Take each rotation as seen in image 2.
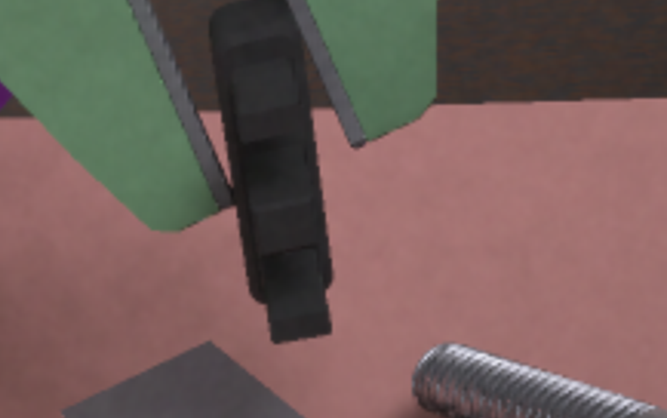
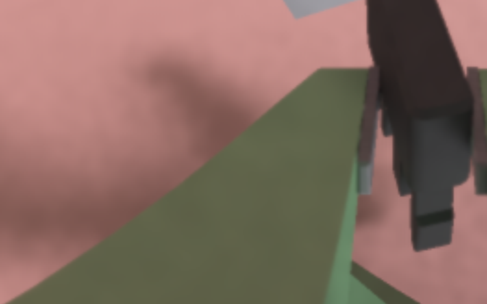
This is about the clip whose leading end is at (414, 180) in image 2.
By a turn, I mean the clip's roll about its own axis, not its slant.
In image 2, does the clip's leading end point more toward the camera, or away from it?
away

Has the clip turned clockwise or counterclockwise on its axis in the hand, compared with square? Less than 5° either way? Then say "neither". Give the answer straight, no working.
counterclockwise

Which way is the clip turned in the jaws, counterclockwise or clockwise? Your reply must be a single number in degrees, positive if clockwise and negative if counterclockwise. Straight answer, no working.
-15
